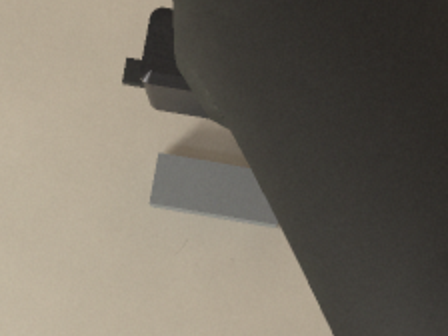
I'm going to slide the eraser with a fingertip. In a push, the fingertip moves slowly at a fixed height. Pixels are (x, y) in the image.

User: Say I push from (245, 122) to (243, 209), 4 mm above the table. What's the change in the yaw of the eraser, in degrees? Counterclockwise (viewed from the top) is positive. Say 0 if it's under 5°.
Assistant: -32
